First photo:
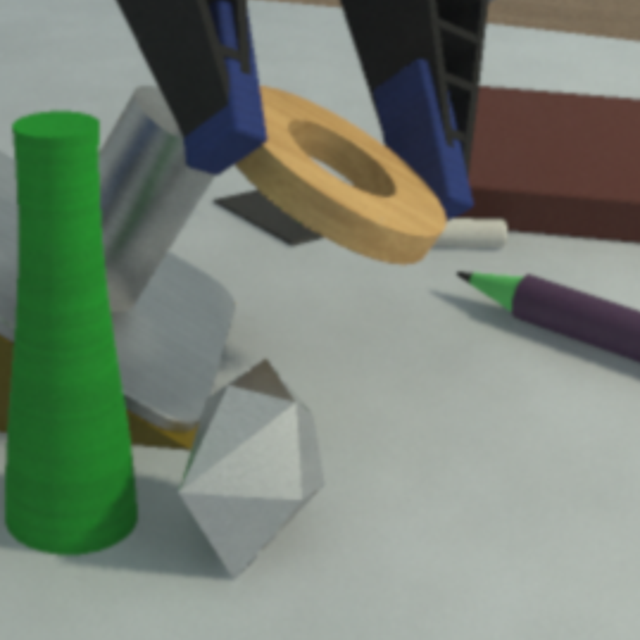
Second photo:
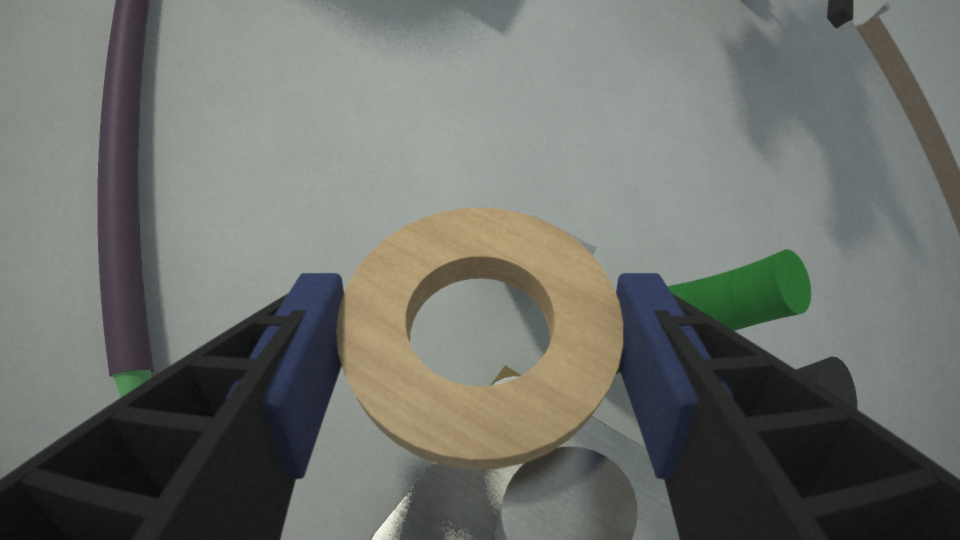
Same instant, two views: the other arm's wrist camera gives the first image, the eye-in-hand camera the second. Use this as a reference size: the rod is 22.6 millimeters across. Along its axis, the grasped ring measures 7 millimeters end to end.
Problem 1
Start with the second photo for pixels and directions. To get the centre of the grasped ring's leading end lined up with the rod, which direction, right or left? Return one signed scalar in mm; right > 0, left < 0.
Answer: 21.7
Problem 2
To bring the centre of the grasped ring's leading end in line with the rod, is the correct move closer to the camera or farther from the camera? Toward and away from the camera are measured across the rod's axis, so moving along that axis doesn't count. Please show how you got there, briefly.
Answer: The second photo: leading end at (480, 336), rod at (570, 511)
The first photo: leading end at (323, 186), rod at (184, 118)
Let g be the gap along the axis, d the offset away from the second photo's camera, and s the offset to the right in the second photo
s ≈ -21.7 mm
In the second photo it looks 9.0 mm out along the axis: 0.22 g + 0.81 d + 0.54 s = 9.0
In the first photo it looks 2.6 mm out along the axis: 0.94 g - 0.31 d - 0.12 s = 2.6
Solving: g = 7.7 mm, d = 23.5 mm
Final answer: Closer
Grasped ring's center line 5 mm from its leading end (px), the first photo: (337, 165)
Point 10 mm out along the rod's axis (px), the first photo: (209, 77)
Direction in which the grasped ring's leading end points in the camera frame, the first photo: [-0.46, 0.80, 0.39]
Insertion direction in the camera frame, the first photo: [-0.46, 0.80, 0.39]
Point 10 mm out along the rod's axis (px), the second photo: (582, 500)
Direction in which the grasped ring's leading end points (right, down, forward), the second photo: [0.00, 0.57, 0.82]
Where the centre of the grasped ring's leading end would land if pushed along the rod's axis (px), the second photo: (480, 356)
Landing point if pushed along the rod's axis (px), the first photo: (301, 219)
